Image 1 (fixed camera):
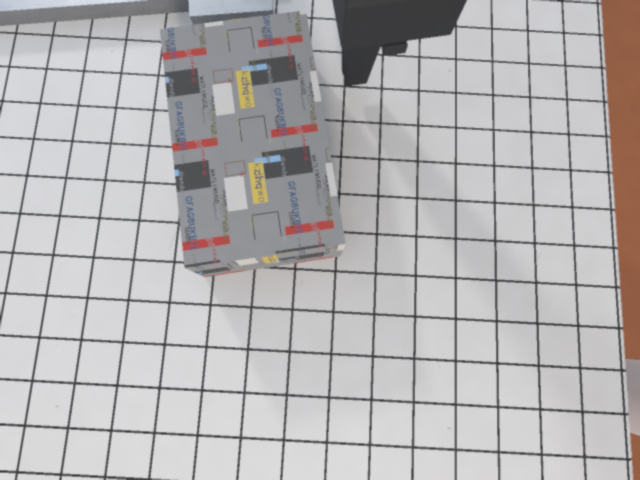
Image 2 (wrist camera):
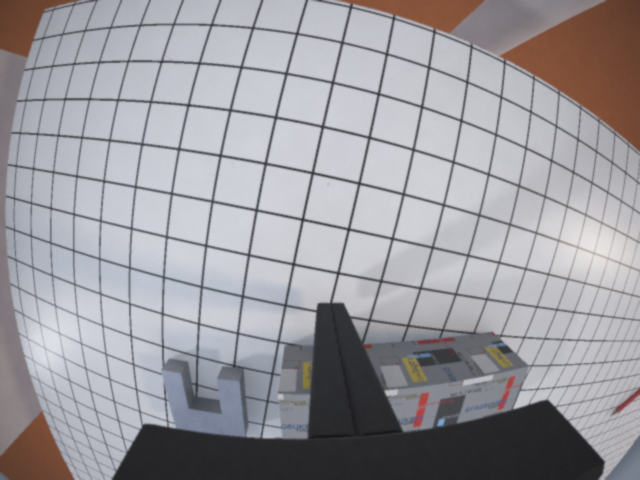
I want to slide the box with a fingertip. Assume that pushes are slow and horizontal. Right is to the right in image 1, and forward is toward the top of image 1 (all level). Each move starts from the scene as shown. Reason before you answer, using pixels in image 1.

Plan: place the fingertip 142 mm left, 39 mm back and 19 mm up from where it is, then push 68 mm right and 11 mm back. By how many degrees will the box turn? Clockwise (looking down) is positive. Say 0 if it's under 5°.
Center of mass: (253, 147)
Path: (104, 119) to (225, 137)
The line of the push goes through the center of mass.
That leaves almost no lever to turn it.
Answer: 0

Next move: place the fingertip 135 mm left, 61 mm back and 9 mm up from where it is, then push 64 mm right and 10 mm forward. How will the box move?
Center of mass: (253, 147)
Path: (121, 163) to (233, 147)
Looking along the push, its line passes 2 mm left of the center of mass.
That leaves almost no lever to turn it.
Answer: It slides along with almost no turn.

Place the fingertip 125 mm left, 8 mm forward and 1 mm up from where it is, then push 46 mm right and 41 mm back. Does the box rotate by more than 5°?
Center of mass: (253, 147)
Path: (152, 62) to (224, 124)
Looking along the push, its line passes 1 mm left of the center of mass.
The fingertip meets that side 51° from head-on, so it slides along it, and the force ends up left of the center of mass.
That turns it clockwise.
Answer: Yes

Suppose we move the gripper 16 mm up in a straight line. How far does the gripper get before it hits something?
Path of the gripper's tip: (354, 76) to (356, 61)
Height above the table: 12 mm to 28 mm
Nothing is in the way.
Answer: All the way

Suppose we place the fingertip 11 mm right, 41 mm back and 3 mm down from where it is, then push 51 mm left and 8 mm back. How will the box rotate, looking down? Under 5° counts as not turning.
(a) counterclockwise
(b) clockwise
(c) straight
Center of mass: (253, 147)
Path: (373, 139) to (290, 151)
The line of the push goes through the center of mass.
That leaves almost no lever to turn it.
Answer: c
